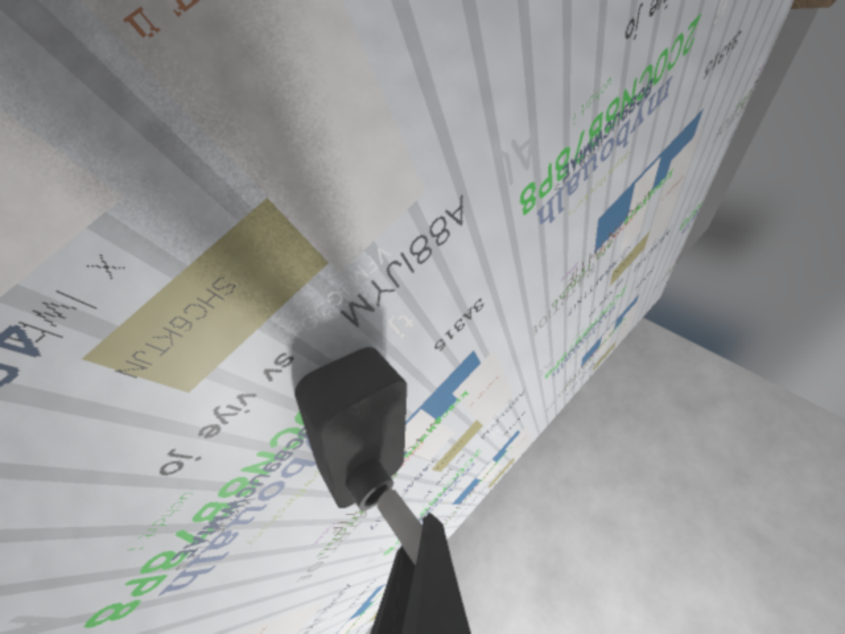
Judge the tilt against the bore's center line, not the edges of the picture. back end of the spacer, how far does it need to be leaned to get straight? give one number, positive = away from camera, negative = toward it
+13.1°
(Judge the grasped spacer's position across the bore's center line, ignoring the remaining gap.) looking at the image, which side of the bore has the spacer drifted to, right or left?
right
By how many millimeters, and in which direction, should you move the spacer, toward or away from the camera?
2.8 mm toward the camera
